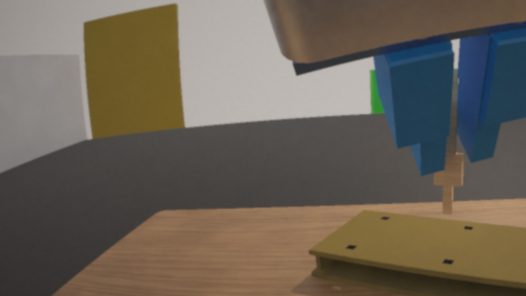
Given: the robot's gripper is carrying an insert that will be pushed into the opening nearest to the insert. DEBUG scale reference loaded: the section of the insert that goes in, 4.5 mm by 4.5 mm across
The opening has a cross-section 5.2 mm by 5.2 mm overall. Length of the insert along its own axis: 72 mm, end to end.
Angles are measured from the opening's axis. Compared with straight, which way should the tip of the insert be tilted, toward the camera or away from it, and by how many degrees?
Away from the camera, 4°

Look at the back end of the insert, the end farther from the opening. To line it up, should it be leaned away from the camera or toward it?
Toward it

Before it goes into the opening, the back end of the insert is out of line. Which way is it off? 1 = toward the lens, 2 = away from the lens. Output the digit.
2

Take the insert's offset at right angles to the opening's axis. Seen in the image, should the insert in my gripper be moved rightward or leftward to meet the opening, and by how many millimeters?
Rightward, 1 mm

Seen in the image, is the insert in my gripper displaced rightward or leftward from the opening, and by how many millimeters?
Leftward, 1 mm

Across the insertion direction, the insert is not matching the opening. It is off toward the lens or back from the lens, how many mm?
Toward the lens, 4 mm.

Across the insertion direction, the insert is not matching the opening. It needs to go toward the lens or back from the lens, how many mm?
Back from the lens, 4 mm.
